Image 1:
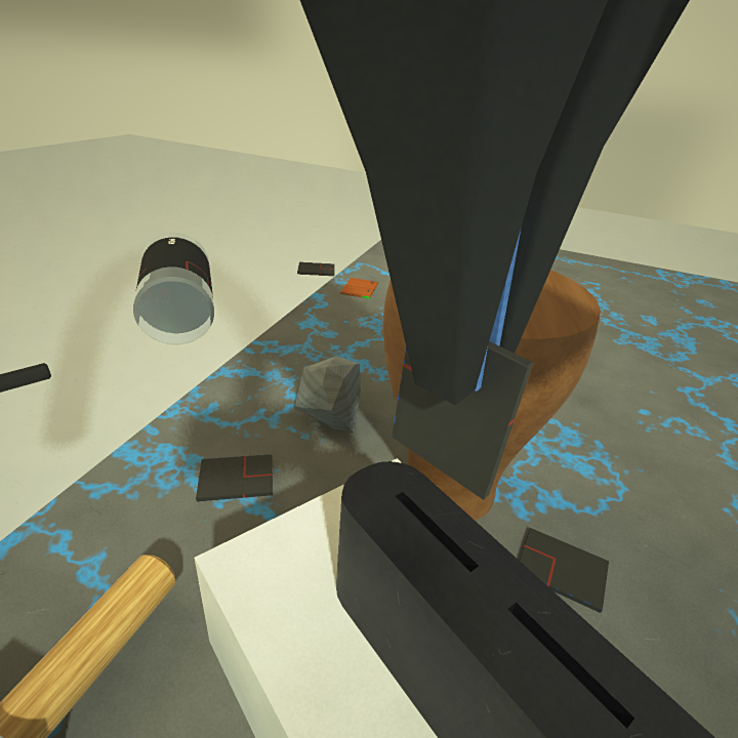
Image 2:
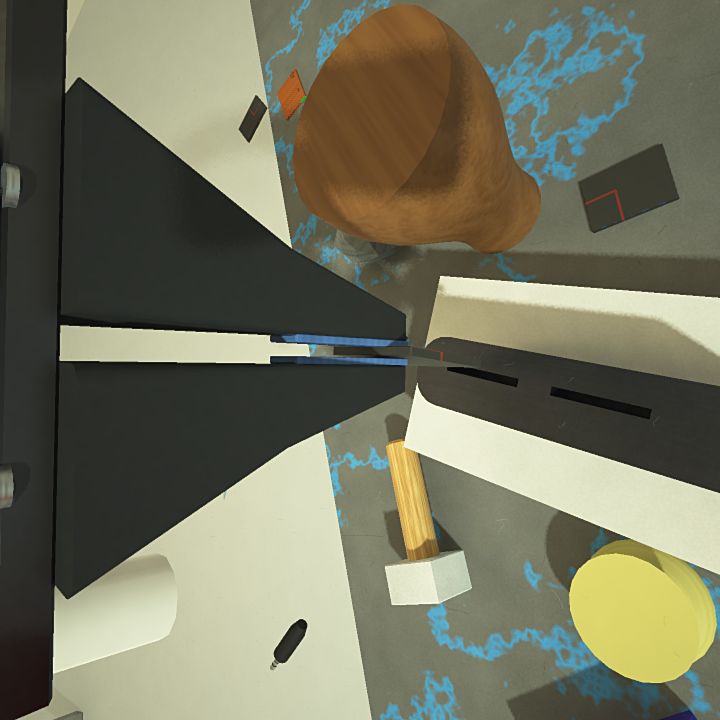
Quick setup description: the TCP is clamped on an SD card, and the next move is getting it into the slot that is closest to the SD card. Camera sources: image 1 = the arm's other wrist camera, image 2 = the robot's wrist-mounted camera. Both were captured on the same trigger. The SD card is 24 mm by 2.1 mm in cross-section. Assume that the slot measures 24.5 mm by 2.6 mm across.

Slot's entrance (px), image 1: (434, 528)
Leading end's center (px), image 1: (437, 464)
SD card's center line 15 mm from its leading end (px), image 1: (450, 409)
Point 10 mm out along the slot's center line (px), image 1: (440, 497)
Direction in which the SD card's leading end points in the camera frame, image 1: [-0.10, 0.82, 0.56]
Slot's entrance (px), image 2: (480, 374)
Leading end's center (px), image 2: (442, 363)
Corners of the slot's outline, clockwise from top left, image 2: (448, 362), (518, 378), (516, 387), (446, 370)
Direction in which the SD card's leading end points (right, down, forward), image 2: [0.66, 0.10, 0.75]
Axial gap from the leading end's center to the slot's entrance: 16 mm
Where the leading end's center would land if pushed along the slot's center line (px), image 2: (471, 368)
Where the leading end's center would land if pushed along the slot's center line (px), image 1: (427, 516)

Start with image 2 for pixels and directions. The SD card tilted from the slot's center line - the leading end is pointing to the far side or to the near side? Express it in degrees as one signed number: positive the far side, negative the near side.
2

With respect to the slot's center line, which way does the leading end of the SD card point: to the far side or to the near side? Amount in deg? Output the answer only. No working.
Far side, 2°

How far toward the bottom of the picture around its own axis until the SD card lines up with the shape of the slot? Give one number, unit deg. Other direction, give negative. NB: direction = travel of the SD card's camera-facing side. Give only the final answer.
10

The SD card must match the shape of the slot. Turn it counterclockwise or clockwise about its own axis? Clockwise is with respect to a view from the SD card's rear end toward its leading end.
Clockwise

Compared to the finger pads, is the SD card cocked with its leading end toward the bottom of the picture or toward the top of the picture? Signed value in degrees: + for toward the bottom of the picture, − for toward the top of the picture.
5

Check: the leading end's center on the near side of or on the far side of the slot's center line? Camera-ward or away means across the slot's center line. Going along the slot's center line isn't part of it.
Far side

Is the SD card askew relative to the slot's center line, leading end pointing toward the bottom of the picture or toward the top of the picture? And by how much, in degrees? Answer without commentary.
0°
